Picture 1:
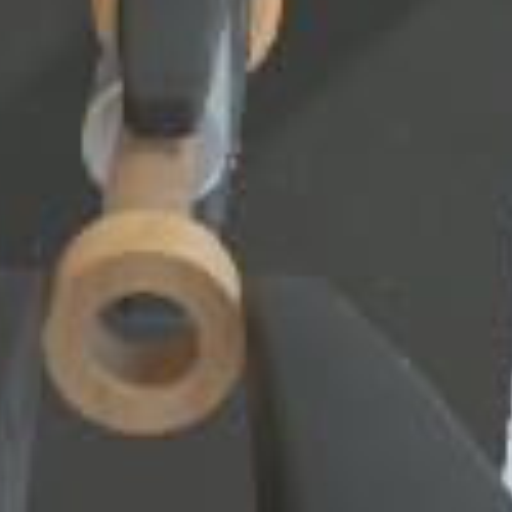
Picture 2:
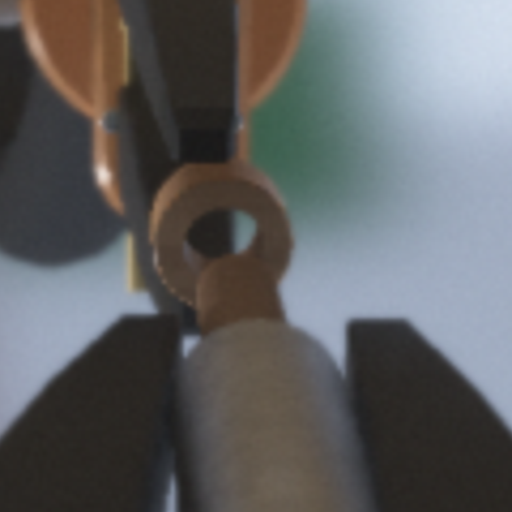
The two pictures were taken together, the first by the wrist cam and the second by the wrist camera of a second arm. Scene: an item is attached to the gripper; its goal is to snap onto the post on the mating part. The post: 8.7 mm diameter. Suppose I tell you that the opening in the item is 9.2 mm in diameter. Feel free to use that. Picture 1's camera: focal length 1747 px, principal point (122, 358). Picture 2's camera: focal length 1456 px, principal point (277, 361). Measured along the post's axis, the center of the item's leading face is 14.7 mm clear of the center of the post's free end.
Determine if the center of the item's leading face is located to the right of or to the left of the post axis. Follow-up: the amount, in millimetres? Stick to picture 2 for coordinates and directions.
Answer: 0.6 mm left

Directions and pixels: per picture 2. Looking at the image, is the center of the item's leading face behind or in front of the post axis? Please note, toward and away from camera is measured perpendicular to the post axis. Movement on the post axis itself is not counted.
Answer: Behind
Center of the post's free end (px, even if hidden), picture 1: (143, 238)
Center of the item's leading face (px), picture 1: (145, 297)
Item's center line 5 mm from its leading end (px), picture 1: (144, 321)
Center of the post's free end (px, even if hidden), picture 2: (236, 287)
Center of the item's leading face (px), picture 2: (223, 246)
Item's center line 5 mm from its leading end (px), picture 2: (221, 233)
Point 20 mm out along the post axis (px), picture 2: (224, 224)
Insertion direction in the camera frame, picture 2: [0.09, 0.41, -0.91]
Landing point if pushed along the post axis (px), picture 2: (232, 294)
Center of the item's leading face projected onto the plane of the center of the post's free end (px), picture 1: (152, 234)
